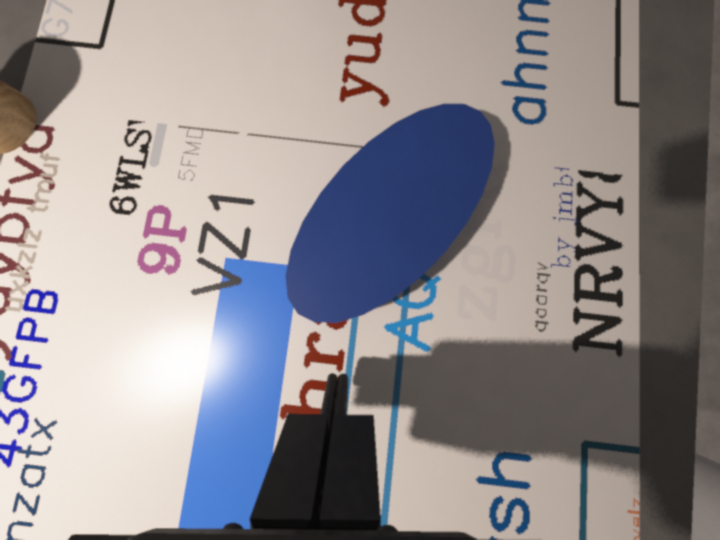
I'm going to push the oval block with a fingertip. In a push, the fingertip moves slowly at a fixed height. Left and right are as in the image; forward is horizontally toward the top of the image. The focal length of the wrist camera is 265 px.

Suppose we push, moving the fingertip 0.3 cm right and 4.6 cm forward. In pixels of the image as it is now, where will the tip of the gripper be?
(343, 293)

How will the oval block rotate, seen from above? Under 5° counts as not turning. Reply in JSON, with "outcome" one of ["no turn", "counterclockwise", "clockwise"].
{"outcome": "clockwise"}
